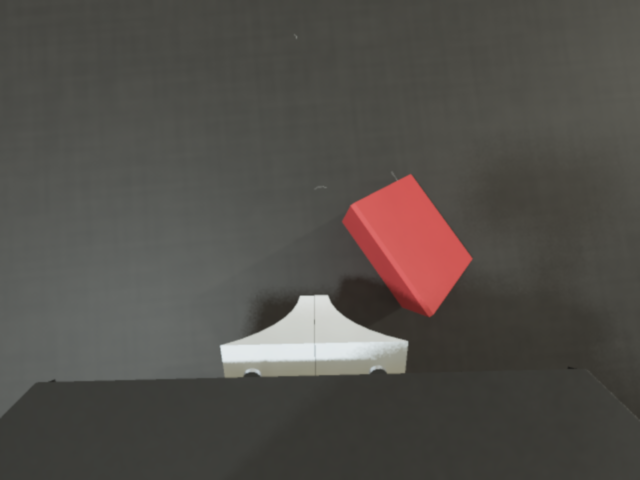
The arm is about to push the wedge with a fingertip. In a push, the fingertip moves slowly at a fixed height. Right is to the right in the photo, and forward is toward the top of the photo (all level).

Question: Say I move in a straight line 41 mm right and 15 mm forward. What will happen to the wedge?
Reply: It slides, and turns counterclockwise by about 20° (seen from above).
